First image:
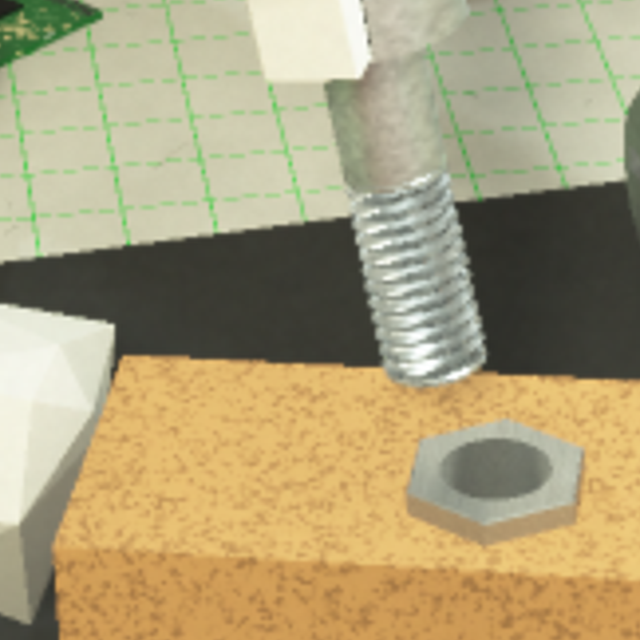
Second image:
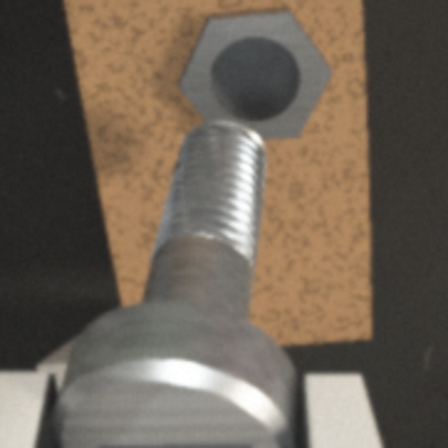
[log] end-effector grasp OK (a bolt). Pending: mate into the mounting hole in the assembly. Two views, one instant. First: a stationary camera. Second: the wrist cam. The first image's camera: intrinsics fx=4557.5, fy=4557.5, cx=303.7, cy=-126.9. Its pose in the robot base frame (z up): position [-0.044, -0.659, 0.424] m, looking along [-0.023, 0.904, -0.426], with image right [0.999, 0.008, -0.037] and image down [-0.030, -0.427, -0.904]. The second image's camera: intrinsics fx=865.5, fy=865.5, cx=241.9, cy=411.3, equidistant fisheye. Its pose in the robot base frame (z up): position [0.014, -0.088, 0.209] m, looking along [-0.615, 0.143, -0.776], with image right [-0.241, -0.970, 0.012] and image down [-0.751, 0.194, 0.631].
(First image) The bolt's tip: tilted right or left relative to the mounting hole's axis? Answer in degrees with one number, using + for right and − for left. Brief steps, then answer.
Tip at (436, 367)
30 mm back along its center line: (398, 183)
If it were straight, that would be at (431, 192)
The difference has a component of 33.3 px left
At about 6.78 px/mm, that's 33.3 / 6.78 = 4.9 mm
Its rear end leans asin(4.9 / 30) = 9° that way, so its tip points right
So: 9
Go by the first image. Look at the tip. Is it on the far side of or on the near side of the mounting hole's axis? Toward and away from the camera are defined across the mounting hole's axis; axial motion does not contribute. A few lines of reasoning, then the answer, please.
The first image: tip at (436, 367), mounting hole at (496, 468)
The second image: tip at (223, 155), mounting hole at (255, 79)
Let g be the gap along the axis, d the offset away from the first image's camera, and s the offset to the right in the first image
s ≈ -8.5 mm
In the first image it looks 15.3 mm out along the axis: 0.84 g + 0.54 d = 15.3
In the second image it looks -6.7 mm across the axis (right is positive): -0.99 d - 0.15 s = -6.7
Solving: g = 13.0 mm, d = 8.1 mm
So: far side
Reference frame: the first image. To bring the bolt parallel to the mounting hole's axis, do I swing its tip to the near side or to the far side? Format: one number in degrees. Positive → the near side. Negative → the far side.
-8
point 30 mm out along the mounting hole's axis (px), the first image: (492, 295)
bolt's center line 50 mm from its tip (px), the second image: (186, 360)
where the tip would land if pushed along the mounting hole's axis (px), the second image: (223, 130)
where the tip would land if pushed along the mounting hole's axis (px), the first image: (438, 441)
